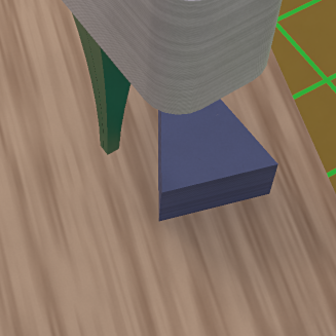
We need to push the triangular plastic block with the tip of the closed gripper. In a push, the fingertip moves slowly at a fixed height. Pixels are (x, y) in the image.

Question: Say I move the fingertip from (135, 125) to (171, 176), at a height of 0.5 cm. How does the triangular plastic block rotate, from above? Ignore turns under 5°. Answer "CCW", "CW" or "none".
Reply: CCW
